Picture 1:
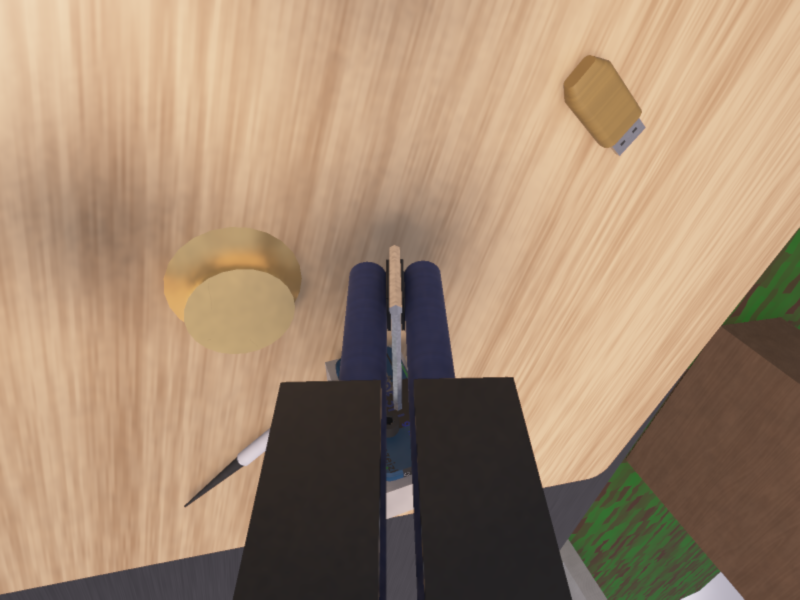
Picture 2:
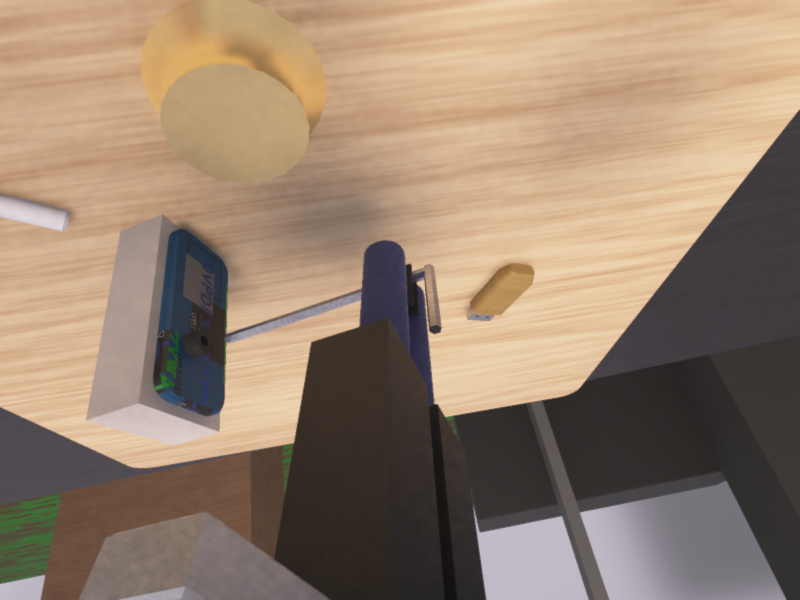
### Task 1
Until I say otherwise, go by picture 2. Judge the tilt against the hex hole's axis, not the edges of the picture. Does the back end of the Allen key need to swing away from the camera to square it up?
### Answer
Yes
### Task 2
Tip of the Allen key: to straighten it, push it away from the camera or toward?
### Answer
Toward
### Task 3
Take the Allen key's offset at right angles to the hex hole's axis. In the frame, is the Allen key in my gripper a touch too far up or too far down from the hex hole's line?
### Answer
down
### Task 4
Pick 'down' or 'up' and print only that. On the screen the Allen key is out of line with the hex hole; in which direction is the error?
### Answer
down
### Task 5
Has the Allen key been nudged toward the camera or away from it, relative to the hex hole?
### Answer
Away from it
